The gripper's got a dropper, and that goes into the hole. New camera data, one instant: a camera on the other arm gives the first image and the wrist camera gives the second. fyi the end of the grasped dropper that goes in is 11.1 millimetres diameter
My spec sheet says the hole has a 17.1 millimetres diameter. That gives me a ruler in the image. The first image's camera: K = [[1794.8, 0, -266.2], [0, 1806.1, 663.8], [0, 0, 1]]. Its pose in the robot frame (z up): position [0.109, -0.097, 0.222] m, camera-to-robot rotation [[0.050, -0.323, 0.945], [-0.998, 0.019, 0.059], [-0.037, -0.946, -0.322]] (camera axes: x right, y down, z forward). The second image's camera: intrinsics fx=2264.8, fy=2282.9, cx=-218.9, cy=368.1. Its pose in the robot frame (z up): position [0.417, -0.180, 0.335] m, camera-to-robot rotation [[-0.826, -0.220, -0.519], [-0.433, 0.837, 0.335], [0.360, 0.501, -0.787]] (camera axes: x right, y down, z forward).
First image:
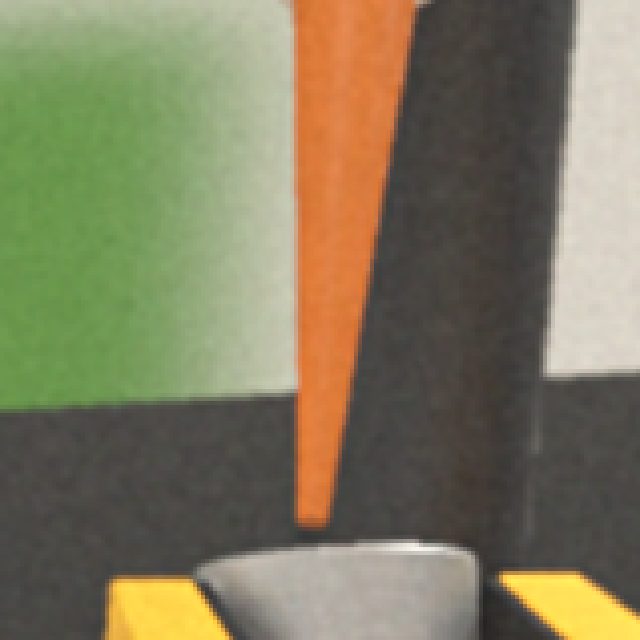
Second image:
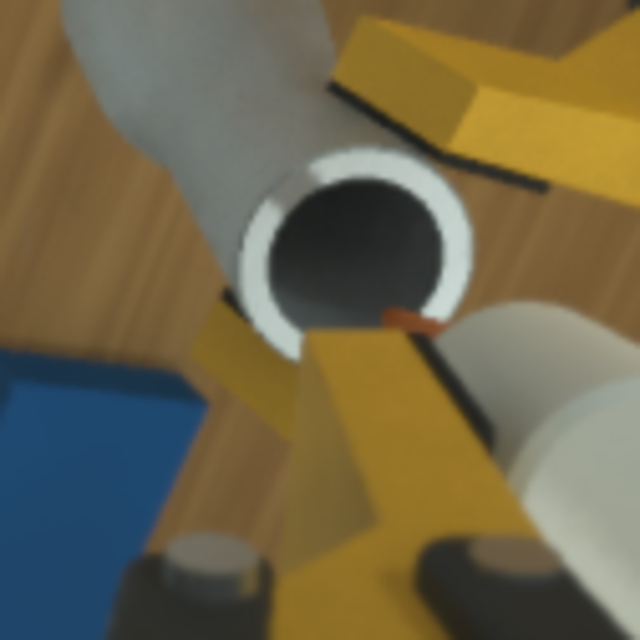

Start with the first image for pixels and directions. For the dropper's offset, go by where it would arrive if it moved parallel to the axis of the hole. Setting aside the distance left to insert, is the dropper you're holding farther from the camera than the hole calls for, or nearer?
Nearer

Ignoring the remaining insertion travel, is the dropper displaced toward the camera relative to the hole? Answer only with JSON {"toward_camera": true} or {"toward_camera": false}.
{"toward_camera": true}

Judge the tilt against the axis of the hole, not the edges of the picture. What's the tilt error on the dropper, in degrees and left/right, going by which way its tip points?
6° left

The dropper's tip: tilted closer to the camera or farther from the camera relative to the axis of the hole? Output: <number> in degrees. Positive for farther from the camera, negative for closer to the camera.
-12

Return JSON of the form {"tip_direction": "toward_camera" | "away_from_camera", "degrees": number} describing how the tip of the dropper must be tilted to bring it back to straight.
{"tip_direction": "away_from_camera", "degrees": 12}

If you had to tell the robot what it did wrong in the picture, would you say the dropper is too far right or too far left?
I'd say it's too far left.

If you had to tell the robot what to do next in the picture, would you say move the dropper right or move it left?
I'd say move it right.
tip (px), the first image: [312, 522]
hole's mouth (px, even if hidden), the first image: [331, 565]
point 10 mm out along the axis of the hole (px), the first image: [326, 449]
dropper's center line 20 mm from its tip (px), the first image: [329, 303]
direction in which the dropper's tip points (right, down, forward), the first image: [-0.15, 0.96, -0.25]
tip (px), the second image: [392, 319]
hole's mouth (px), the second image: [355, 262]
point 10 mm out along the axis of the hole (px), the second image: [380, 298]
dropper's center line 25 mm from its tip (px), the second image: [443, 359]
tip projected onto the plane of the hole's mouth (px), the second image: [384, 308]
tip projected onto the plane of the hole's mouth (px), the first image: [313, 557]

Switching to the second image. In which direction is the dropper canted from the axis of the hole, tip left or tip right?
right

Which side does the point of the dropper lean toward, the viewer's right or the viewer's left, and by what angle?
The viewer's right, 5°

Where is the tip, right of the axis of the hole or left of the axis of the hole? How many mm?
3.3 mm right

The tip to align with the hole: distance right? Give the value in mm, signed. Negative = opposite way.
-3.3
